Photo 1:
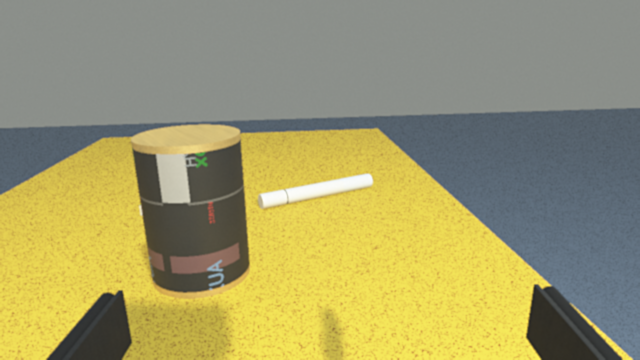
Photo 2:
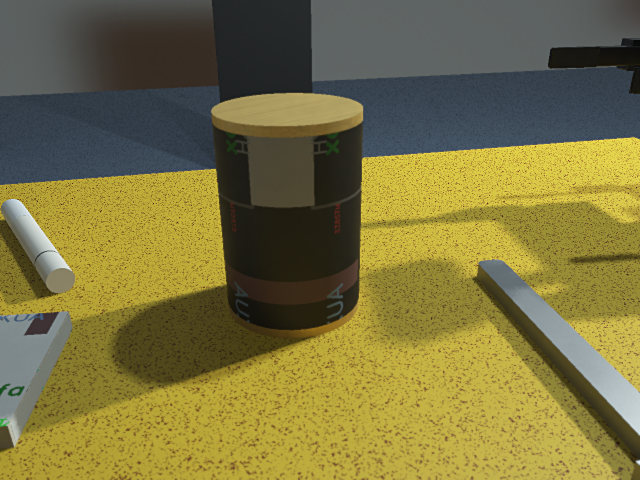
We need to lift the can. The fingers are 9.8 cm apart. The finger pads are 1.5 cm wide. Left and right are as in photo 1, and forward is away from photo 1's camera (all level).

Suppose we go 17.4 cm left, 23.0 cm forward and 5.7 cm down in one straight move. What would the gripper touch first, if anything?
The can
